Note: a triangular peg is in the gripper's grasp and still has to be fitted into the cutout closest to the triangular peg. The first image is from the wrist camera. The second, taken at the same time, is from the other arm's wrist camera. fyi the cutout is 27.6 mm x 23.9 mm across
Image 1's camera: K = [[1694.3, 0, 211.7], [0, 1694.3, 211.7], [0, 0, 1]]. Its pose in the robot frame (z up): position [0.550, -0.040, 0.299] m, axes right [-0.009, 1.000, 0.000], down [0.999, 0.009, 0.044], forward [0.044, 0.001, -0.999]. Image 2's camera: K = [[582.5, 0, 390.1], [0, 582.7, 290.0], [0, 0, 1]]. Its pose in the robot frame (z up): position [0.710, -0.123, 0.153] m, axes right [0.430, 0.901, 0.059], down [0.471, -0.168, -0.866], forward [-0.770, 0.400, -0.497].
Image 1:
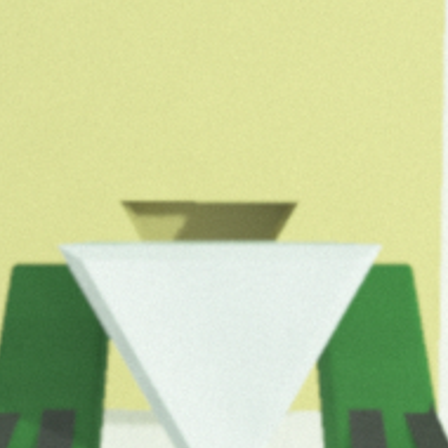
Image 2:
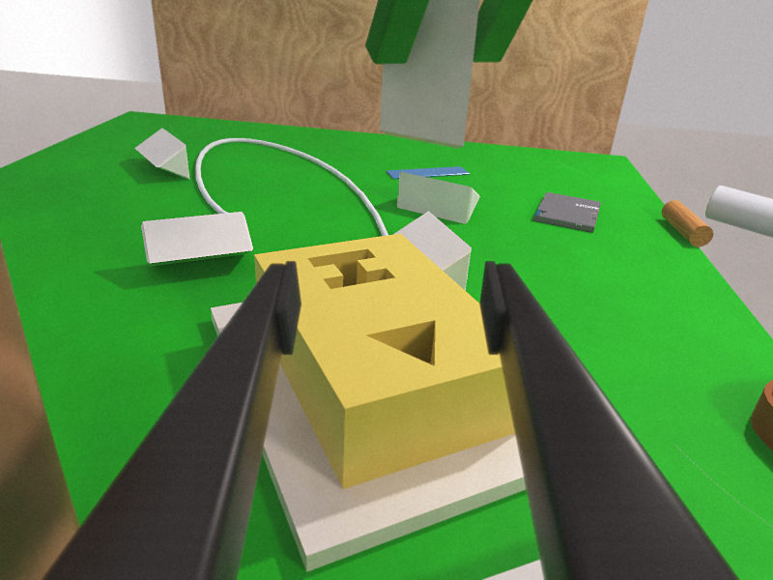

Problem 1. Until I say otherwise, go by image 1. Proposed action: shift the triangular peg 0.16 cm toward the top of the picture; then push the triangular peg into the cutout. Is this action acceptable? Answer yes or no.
No. Tilt the triangular peg's rear end 3° toward the bottom of the picture, pivoting on its leading end. Then make that move, and push it straight in.
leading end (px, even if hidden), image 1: (207, 309)
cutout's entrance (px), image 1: (208, 253)
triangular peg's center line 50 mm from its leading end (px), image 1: (219, 337)
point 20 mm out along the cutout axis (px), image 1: (208, 262)
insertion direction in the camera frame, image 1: [0.00, -0.04, 1.00]
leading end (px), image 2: (433, 138)
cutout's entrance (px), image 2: (411, 339)
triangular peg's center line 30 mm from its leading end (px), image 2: (443, 20)
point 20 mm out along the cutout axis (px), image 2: (416, 288)
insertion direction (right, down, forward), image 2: [-0.06, 0.87, 0.50]
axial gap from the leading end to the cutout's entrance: 6.96 cm
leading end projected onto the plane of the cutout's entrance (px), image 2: (414, 342)
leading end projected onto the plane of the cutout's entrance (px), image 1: (208, 263)
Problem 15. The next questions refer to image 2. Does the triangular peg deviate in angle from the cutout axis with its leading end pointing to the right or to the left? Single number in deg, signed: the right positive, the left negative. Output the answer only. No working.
+1
